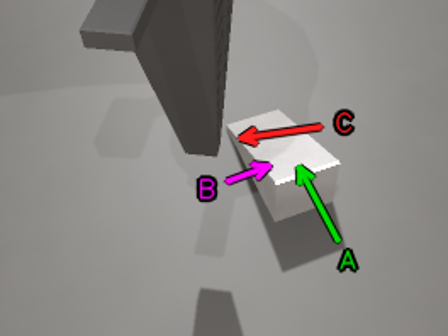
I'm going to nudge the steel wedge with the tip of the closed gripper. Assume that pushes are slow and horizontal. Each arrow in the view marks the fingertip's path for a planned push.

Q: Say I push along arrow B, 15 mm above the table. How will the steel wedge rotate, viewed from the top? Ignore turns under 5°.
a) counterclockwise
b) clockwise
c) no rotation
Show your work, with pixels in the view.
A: The push goes from [228, 181] to [268, 166].
In the view, it goes mostly right.
The center of mass is at [284, 163].
The push's line passes through the center of mass.
Pushing right, through the center of mass, slides it with almost no turn.
Answer: c
